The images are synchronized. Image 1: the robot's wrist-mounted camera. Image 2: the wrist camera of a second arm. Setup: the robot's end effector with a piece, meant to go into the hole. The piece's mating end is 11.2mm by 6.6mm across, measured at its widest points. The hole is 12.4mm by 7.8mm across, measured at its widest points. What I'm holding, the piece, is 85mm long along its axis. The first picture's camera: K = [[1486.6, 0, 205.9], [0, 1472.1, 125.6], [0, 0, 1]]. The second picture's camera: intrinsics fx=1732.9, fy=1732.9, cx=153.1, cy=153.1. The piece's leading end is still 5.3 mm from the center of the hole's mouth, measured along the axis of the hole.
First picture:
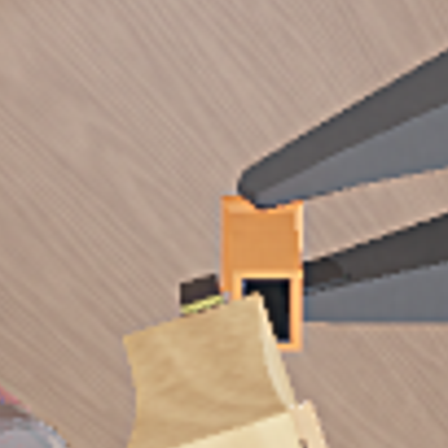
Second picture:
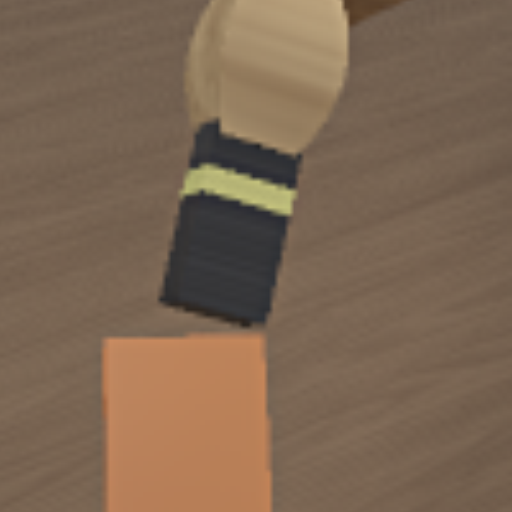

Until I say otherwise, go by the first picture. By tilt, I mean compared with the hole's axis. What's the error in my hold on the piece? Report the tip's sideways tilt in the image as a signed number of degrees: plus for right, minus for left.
-3°

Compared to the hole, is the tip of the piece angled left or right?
Left.

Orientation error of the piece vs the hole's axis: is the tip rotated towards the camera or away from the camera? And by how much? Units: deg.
Away, 14°

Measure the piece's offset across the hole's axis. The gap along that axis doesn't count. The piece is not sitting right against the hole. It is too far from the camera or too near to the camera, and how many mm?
Too near to the camera, by 4.9 mm.

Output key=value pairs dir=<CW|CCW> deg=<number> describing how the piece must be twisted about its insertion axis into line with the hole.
dir=CW deg=18

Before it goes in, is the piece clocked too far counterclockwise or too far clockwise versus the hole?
counterclockwise
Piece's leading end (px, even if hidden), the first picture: (207, 306)
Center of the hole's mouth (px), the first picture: (266, 311)
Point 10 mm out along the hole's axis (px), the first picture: (269, 343)
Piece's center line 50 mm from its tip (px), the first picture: (223, 422)
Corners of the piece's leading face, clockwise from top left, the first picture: (180, 284), (215, 273), (233, 328), (199, 339)
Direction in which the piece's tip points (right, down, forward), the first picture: [-0.05, -0.21, 0.98]
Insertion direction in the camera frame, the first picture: [0.00, -0.44, 0.90]
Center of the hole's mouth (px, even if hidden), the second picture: (180, 346)
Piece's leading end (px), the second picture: (212, 314)
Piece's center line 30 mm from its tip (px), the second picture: (264, 69)
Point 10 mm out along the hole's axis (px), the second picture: (177, 255)
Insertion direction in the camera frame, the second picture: [0.03, 0.96, -0.27]
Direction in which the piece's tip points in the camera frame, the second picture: [-0.21, 0.95, -0.23]
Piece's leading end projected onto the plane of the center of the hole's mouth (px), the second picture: (214, 360)
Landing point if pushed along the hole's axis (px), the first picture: (207, 289)
